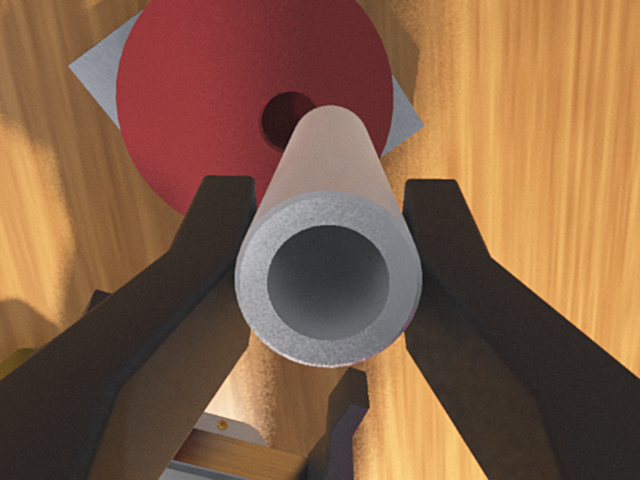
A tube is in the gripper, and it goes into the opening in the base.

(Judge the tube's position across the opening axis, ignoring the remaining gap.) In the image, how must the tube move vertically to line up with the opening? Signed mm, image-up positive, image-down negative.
-2.6 mm

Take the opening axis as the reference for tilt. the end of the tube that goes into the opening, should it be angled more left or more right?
left

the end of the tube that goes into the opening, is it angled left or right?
right

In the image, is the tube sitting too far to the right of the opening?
Yes

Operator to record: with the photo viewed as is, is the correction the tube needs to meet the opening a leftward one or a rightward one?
Leftward

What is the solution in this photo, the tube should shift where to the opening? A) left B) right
A

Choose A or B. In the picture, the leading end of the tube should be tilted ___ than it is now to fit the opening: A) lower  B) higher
B

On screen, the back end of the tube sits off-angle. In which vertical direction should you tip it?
Down
